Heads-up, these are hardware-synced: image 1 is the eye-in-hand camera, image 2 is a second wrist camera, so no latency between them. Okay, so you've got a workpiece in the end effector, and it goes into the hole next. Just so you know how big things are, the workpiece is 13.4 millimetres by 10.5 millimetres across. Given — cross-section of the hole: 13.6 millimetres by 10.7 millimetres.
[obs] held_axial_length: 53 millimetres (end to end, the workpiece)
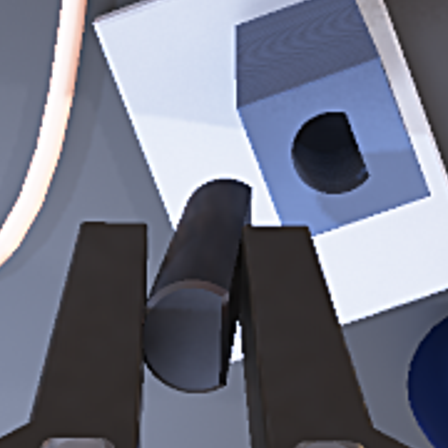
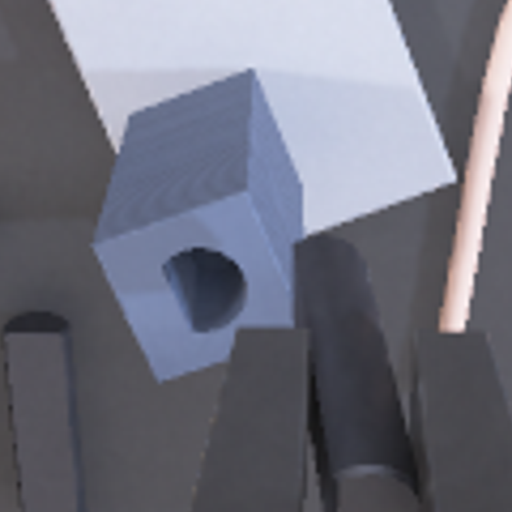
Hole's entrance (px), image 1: [334, 153]
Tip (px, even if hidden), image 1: [226, 220]
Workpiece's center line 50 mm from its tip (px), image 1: [196, 329]
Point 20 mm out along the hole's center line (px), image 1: [344, 195]
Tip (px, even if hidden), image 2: [319, 275]
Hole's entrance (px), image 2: [200, 290]
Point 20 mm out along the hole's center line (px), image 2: [194, 353]
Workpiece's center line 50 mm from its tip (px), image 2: [362, 499]
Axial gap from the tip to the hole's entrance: 11.0 mm
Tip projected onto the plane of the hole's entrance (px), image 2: [317, 243]
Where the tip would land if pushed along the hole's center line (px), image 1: [226, 196]

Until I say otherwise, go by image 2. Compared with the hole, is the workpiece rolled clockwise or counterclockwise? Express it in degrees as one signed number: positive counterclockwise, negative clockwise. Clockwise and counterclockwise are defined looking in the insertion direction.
-22

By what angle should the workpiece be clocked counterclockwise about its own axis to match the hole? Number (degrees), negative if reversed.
22

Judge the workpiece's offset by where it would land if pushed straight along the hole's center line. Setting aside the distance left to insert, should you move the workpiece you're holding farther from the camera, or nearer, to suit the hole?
Farther

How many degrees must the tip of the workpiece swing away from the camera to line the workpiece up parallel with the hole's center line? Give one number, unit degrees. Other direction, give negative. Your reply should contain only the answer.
6

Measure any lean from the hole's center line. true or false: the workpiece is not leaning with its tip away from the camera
true

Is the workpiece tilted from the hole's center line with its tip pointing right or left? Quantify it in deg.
Left, 4 degrees
